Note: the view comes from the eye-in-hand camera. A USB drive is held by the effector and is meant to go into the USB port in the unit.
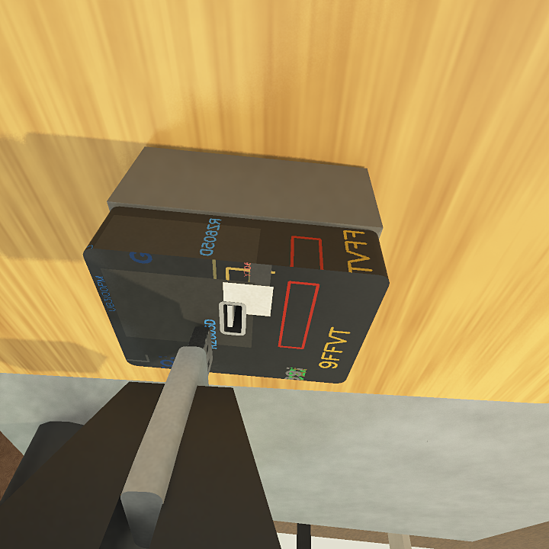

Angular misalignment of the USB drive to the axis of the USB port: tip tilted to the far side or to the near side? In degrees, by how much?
17 deg to the far side

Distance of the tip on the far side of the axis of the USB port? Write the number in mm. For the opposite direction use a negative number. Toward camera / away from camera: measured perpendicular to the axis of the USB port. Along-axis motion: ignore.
11.3

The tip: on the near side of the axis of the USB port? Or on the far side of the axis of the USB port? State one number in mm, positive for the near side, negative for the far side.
-11.3

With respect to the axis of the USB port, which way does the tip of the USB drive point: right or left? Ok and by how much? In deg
2 deg right

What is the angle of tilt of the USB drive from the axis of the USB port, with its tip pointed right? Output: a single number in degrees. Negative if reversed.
2

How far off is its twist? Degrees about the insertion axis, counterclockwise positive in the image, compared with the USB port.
+4

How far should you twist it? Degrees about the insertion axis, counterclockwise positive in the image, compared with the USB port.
-4

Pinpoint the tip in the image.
(204, 343)

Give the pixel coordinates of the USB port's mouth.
(232, 319)

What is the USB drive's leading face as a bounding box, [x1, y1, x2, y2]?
[194, 326, 213, 359]

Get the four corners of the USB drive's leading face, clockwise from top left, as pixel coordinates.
(194, 326), (210, 326), (213, 359), (198, 358)

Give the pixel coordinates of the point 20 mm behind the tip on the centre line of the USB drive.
(187, 395)

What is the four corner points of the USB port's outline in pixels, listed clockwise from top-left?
(223, 304), (242, 305), (241, 333), (224, 331)

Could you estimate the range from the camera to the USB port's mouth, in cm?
9.9 cm

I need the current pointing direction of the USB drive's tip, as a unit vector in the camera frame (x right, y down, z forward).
[0.03, -0.47, 0.88]

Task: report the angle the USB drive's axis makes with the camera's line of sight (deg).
41

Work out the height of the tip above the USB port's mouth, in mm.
1.9

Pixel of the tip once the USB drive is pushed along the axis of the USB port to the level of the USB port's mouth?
(205, 337)
